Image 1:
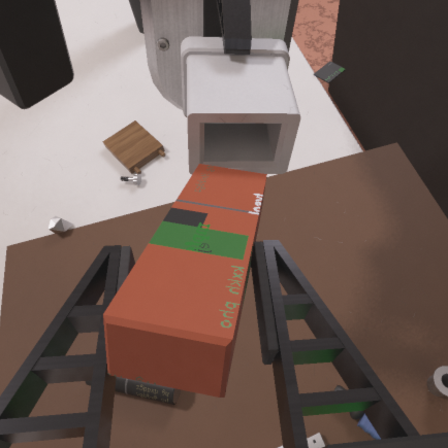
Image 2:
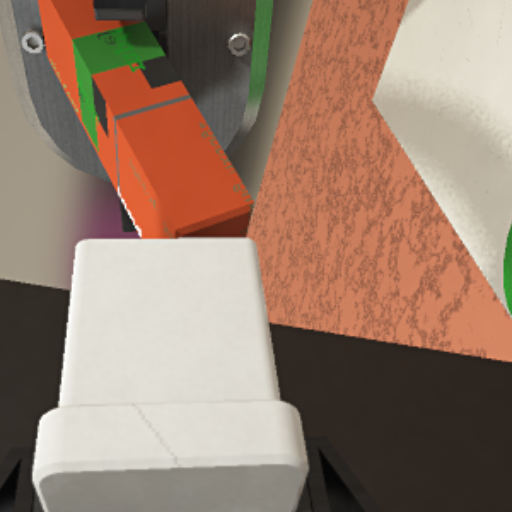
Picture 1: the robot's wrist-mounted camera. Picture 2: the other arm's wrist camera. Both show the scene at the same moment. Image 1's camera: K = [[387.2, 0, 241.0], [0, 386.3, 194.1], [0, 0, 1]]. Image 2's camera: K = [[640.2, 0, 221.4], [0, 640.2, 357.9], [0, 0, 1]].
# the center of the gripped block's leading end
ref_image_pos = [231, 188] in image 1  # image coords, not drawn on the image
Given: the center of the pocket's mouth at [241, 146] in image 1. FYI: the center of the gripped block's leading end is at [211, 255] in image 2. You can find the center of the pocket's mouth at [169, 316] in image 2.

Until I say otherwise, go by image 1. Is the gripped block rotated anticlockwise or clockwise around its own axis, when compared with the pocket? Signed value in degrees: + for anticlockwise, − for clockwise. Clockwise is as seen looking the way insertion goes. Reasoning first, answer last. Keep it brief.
Across its tip, its midline runs from [201, 183] to [261, 193]
Matched to the pocket, that would run from [201, 183] to [261, 192]
So it's rolled about 1° clockwise
=> -1
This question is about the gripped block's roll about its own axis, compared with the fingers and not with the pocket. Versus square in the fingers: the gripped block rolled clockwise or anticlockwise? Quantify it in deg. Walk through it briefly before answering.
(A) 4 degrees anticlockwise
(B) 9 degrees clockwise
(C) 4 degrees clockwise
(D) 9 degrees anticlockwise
Across its tip, its midline runs from [201, 183] to [261, 193]
Square in the fingers, that would run from [201, 185] to [261, 191]
So it's rolled about 4° clockwise
=> C
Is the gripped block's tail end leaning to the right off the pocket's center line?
no
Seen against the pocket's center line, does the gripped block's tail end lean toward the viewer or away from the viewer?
toward
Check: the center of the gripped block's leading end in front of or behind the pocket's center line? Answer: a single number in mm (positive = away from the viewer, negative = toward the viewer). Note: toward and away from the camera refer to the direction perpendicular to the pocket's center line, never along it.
5.4
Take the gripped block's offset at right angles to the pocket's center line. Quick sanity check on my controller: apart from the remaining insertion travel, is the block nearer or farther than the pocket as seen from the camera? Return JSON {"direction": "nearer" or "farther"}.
{"direction": "farther"}
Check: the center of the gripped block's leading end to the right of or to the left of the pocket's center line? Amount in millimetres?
left, 3.7 mm
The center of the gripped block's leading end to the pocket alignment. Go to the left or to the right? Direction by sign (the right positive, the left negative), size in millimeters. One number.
3.7
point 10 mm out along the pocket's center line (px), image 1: [245, 177]
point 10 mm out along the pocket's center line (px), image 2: [167, 263]
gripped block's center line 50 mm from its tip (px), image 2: [72, 6]
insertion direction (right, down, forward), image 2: [0.07, 0.78, -0.62]
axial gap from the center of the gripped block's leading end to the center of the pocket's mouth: 8.2 mm
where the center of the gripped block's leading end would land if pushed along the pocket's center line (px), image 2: [215, 300]
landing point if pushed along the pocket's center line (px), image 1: [228, 163]
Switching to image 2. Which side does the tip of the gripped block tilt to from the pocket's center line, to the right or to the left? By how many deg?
right, 23 degrees
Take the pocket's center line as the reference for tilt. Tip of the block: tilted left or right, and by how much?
Right by 23°
